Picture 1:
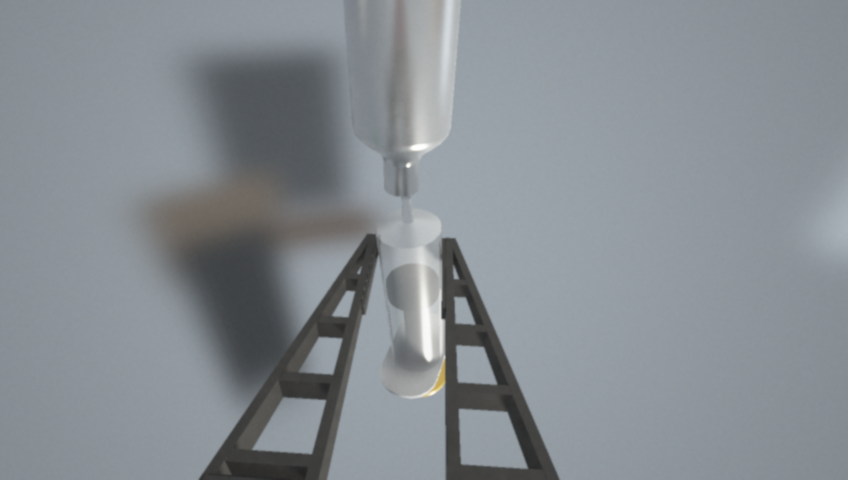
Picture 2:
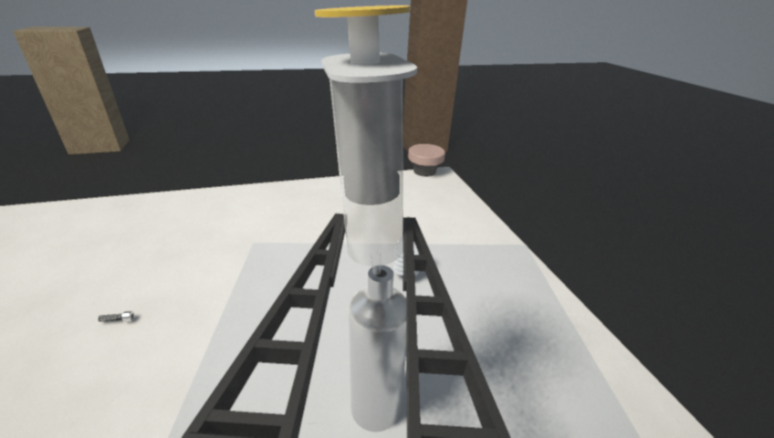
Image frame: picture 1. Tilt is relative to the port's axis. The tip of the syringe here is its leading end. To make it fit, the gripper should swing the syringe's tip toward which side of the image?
Right

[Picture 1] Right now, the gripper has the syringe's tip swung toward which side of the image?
Left

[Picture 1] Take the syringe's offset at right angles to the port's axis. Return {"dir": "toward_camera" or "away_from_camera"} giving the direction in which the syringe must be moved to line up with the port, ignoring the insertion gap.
{"dir": "away_from_camera"}

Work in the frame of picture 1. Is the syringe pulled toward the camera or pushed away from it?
pulled

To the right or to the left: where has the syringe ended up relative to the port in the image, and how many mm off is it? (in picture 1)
To the right, 1.6 mm
